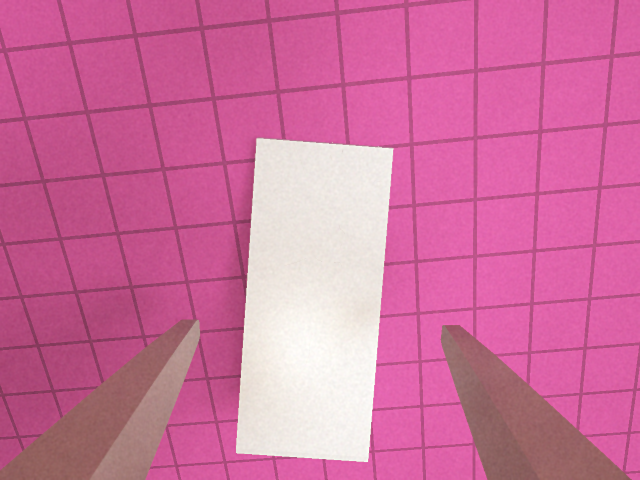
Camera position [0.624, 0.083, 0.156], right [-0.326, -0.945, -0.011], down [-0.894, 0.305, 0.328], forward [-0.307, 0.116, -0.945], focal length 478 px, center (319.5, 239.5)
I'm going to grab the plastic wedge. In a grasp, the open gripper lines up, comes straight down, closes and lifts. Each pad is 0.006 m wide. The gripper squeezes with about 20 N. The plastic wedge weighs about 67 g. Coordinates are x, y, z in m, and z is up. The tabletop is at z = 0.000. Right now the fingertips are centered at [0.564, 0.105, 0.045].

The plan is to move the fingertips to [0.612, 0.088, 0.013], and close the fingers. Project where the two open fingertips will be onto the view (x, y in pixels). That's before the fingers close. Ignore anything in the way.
[212, 118] and [431, 122]

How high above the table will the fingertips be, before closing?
0.013 m

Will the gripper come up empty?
Yes.

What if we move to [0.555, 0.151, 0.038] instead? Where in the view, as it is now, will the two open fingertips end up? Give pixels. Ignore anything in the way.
[73, 382] and [289, 387]

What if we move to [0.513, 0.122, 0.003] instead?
[239, 396] and [406, 399]

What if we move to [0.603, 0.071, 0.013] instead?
[276, 128] and [494, 133]

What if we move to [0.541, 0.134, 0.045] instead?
[137, 423] and [361, 428]
